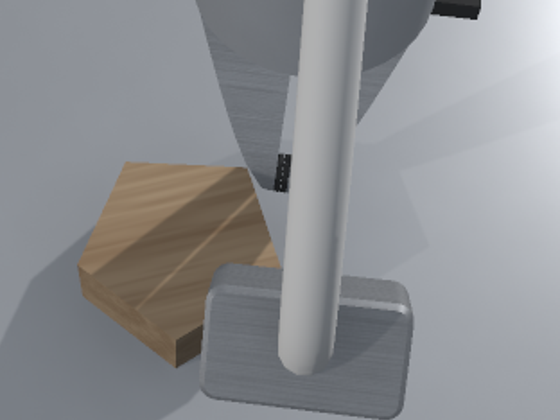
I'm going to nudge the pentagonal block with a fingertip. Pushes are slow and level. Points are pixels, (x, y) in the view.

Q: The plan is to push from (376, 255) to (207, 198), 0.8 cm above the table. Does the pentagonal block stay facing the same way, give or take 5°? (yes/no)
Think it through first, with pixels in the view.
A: In the view, it goes mostly left.
The center of mass is at (181, 256). Projected to the push's height, it's at (181, 263).
The push's line passes above the center of mass.
Pushing left, above the center of mass, turns it counterclockwise.
Answer: no
